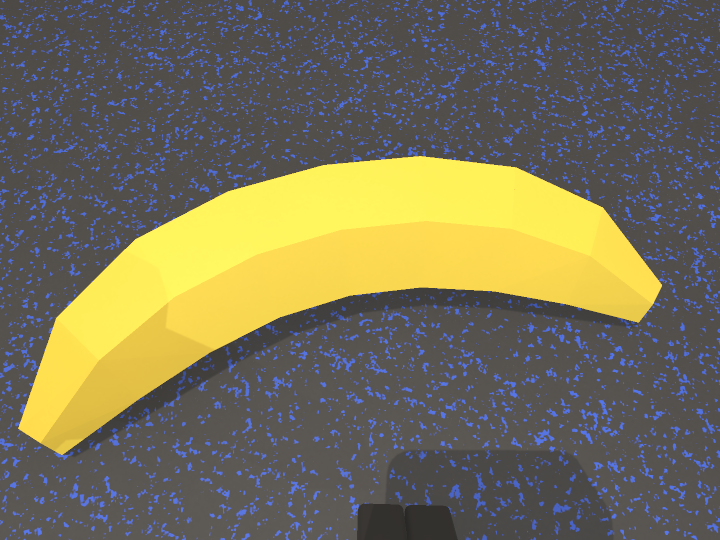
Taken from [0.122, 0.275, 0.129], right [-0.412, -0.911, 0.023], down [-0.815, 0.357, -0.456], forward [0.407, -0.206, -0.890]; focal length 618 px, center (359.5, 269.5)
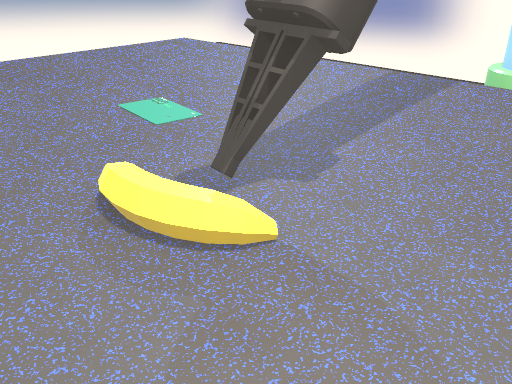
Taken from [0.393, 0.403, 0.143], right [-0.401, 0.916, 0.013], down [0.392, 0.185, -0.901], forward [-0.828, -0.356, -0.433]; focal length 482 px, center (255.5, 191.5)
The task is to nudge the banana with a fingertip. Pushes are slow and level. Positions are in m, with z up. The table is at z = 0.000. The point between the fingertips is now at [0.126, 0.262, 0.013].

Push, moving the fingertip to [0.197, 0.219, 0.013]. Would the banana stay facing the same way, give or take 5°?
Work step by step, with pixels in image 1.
The push goes from [403, 528] to [433, 151].
In image 1, it goes mostly up.
The center of mass is at [340, 260].
The push's line passes right of the center of mass.
Pushing up, right of the center of mass, turns it counterclockwise.
Answer: No.
